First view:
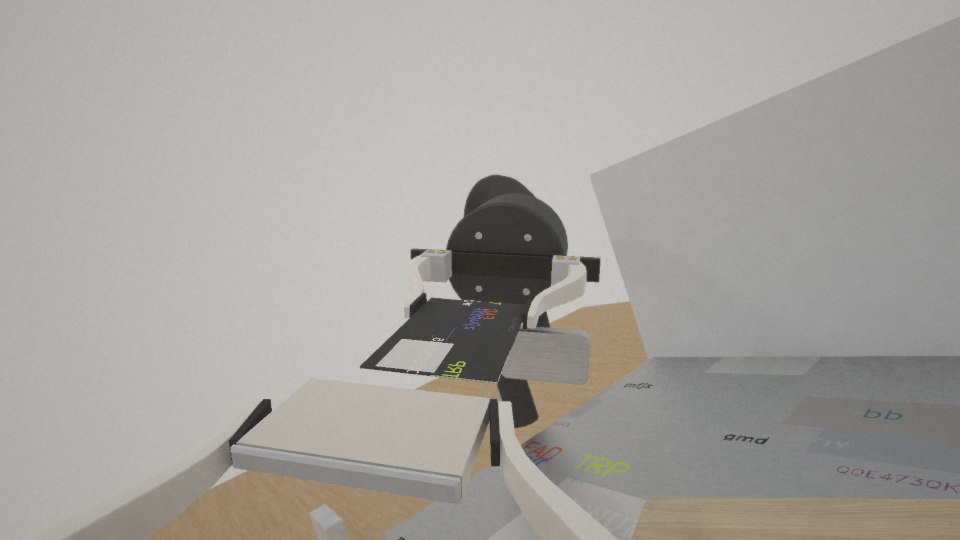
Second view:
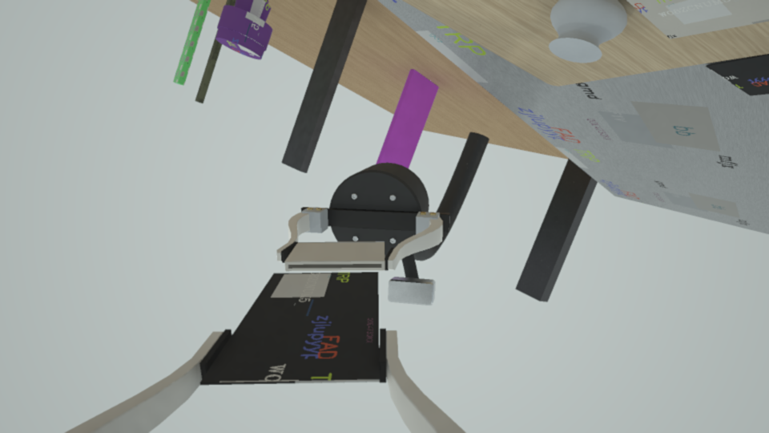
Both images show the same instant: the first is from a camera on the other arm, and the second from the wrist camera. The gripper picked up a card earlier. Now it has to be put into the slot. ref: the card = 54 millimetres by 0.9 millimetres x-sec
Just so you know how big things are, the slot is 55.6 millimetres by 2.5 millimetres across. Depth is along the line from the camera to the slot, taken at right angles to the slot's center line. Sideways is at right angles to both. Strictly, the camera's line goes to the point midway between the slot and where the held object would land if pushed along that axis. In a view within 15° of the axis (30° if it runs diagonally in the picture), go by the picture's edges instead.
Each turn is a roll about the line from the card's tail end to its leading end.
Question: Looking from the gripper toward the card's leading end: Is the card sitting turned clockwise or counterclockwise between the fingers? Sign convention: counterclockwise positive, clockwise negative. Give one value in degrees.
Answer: 0
